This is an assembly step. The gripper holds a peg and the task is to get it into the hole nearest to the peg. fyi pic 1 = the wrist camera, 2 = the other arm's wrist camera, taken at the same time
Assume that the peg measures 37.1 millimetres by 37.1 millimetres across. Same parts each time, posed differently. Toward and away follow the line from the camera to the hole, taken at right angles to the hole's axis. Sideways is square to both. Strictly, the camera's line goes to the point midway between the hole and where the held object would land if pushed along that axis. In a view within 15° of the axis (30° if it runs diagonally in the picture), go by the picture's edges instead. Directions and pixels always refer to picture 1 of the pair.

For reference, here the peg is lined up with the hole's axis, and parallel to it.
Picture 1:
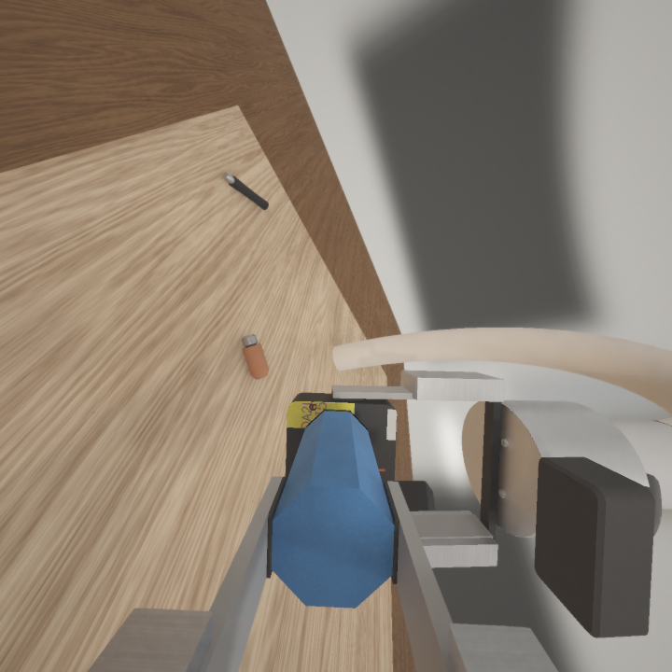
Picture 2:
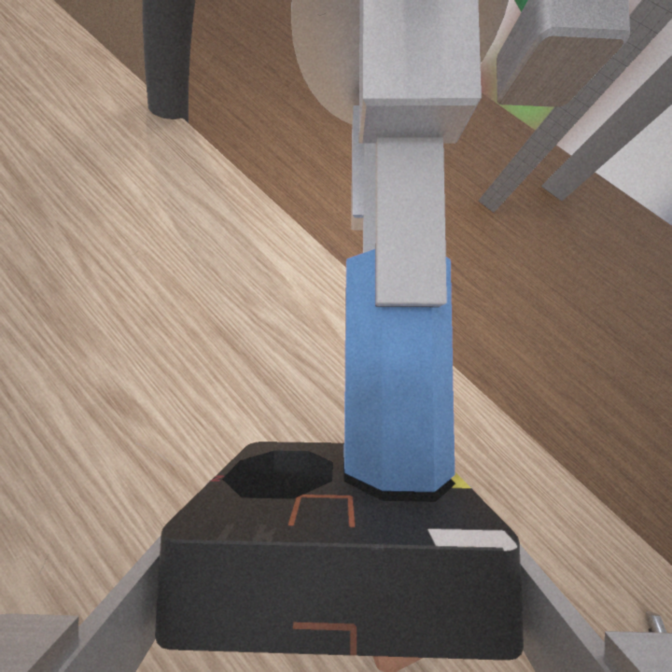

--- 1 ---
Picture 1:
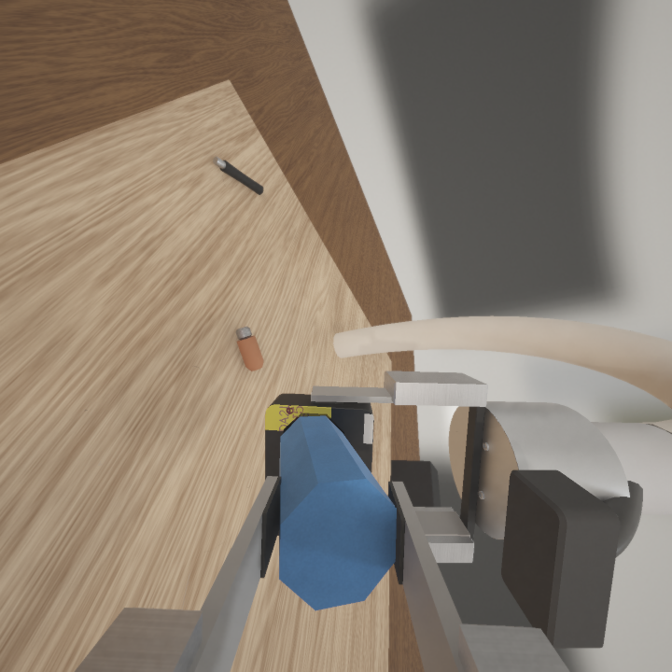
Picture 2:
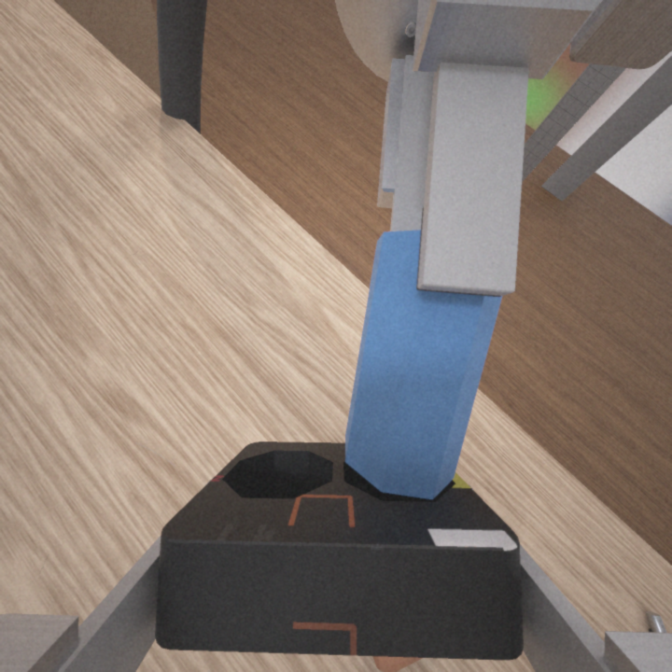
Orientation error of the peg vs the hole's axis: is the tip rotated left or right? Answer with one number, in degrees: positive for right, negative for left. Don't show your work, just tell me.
-13
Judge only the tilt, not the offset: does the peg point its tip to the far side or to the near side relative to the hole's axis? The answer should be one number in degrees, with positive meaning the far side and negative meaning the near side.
11
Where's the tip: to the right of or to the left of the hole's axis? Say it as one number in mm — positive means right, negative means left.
0.0
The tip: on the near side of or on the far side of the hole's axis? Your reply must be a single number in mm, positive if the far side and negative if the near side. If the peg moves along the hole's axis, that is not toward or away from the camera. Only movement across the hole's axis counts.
-0.1
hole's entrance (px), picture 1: (313,442)
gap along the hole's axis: 6.0 mm

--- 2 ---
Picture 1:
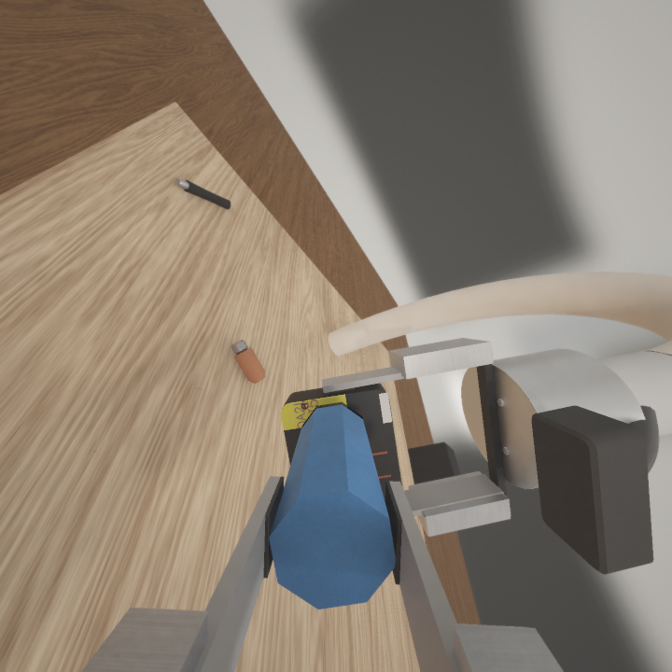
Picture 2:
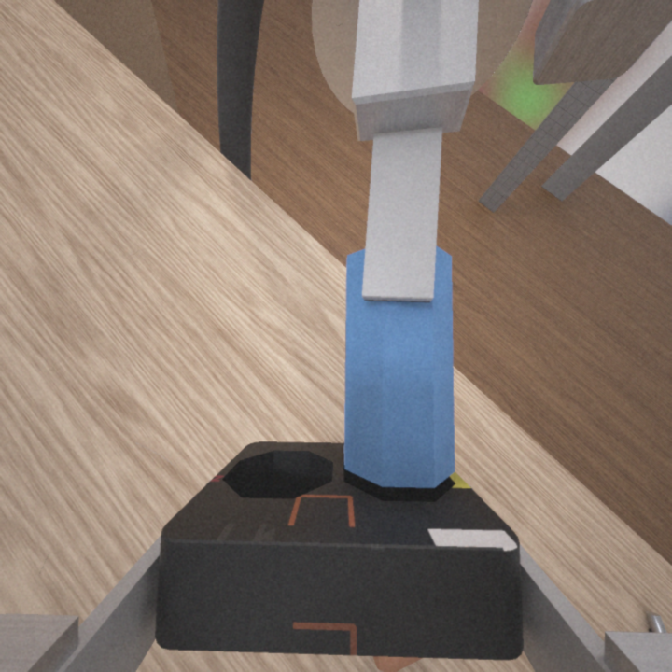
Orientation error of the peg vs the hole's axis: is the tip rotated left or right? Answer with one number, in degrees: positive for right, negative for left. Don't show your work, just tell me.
0
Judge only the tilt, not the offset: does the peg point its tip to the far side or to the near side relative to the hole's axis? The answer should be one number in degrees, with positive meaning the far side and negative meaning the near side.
0
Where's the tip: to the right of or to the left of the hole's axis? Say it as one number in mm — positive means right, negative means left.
0.0
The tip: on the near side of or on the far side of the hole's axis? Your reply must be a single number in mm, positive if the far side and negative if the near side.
0.0
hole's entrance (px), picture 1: (334,433)
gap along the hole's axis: 4.0 mm

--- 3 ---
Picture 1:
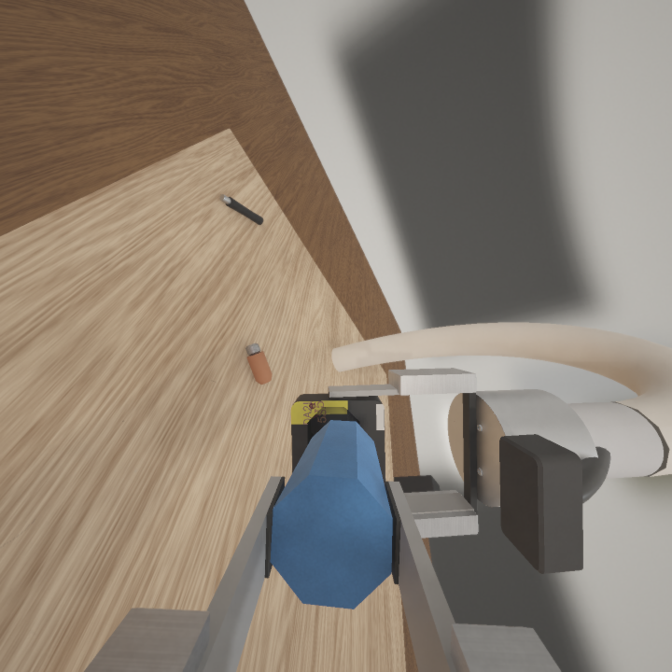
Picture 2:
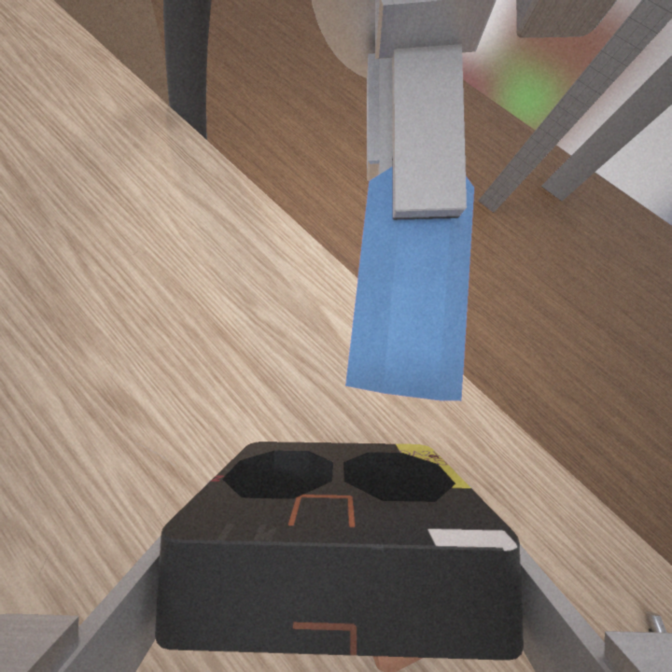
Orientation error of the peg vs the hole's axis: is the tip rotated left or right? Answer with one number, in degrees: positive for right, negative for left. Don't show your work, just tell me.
3
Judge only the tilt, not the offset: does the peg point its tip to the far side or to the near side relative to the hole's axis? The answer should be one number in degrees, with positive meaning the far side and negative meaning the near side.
6
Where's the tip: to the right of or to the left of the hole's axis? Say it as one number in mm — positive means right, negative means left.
5.8
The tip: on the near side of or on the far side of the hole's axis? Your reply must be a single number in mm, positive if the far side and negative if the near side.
-0.3
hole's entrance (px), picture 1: (333,433)
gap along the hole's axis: 30.0 mm

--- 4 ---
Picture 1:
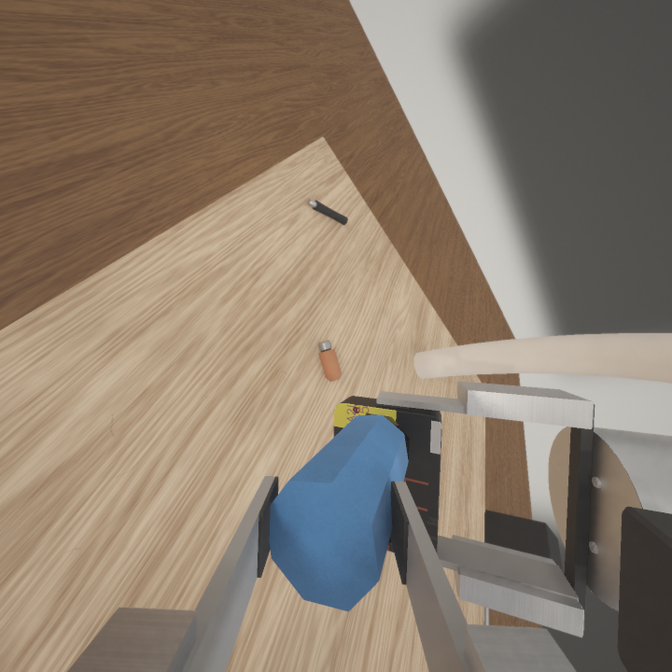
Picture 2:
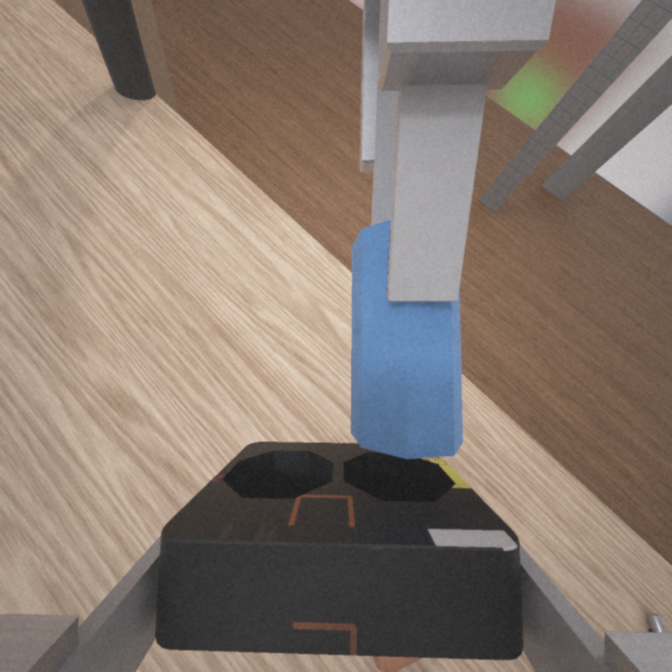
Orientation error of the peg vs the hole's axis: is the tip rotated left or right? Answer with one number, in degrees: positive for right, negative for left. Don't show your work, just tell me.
0
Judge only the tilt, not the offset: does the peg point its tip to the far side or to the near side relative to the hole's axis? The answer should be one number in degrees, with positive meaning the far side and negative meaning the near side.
0
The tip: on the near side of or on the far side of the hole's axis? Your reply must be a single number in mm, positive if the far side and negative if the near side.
-3.2
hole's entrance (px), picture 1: (378,444)
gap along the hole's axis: 12.5 mm
